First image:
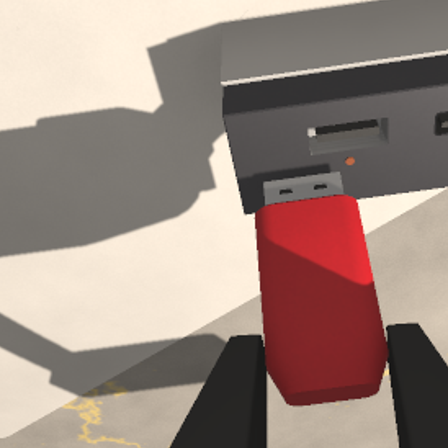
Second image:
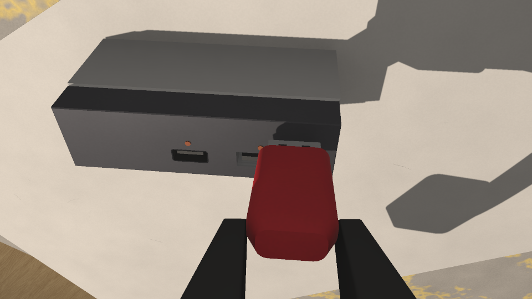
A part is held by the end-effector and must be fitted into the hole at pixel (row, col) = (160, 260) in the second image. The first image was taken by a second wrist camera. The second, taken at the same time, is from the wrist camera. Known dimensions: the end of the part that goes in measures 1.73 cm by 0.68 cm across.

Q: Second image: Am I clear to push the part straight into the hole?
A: Not yet. Tilt the part's tail end 14.4° away from the camera, pivoting on its tip. Move the part 11.2 mm left and 9.6 mm away from the camera. Then guide it straight in.
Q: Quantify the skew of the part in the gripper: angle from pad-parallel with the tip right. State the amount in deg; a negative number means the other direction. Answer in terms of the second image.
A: 4.1
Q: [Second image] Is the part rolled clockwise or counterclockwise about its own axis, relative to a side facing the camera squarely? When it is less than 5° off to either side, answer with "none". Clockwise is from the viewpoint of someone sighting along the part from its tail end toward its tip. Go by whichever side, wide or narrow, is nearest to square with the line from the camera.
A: none
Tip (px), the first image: [302, 185]
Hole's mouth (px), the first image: [348, 136]
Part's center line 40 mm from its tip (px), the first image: [325, 351]
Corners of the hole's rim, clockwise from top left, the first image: [307, 128], [388, 117], [388, 144], [310, 155]
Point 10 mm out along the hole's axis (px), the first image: [356, 162]
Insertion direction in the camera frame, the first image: [-0.08, -0.67, 0.74]
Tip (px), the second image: [293, 149]
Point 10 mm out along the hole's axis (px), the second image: [257, 180]
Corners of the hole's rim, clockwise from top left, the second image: [236, 151], [285, 155], [284, 169], [236, 166]
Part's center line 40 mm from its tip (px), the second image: [291, 223]
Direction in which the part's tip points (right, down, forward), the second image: [0.07, -0.46, 0.88]
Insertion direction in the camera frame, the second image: [0.08, -0.67, 0.74]
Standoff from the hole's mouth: 3.2 mm
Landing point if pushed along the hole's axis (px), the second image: [294, 143]
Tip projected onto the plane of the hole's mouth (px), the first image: [301, 177]
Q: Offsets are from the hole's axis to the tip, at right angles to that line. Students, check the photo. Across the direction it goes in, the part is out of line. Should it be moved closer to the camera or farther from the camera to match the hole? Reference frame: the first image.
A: Closer
